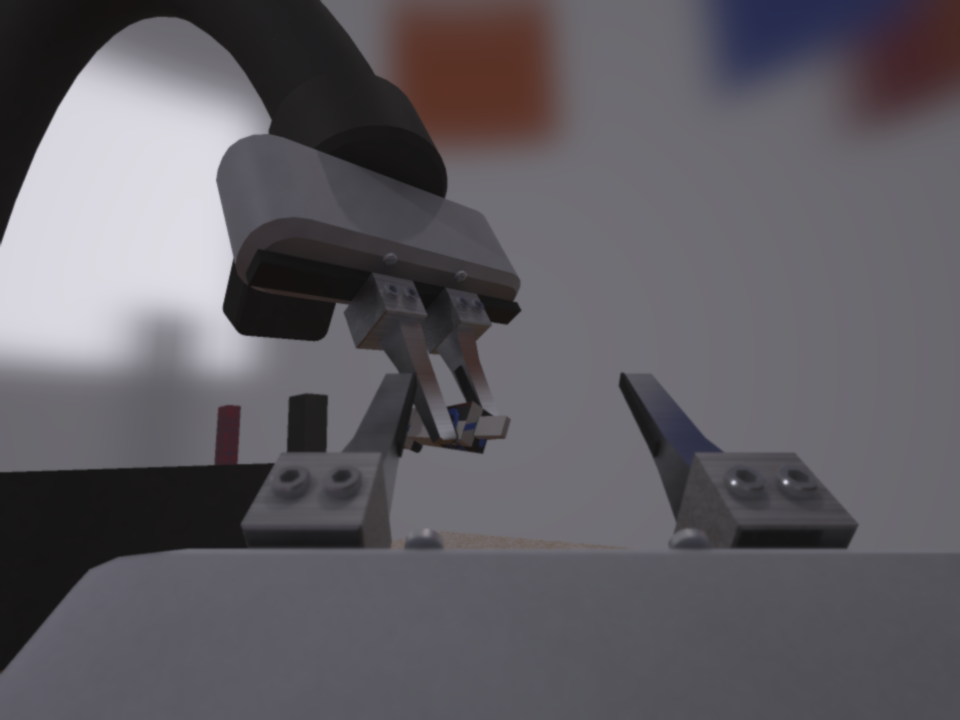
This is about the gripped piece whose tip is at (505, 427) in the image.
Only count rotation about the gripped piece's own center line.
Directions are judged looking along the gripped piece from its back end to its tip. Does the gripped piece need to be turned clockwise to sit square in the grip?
yes

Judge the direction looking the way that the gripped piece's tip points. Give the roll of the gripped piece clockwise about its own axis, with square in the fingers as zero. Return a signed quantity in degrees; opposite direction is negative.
-28

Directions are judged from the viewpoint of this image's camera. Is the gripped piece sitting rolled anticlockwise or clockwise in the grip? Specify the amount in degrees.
clockwise, 28°

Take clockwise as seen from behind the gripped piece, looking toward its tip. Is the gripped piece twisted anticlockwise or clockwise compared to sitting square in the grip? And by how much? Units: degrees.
anticlockwise, 28°
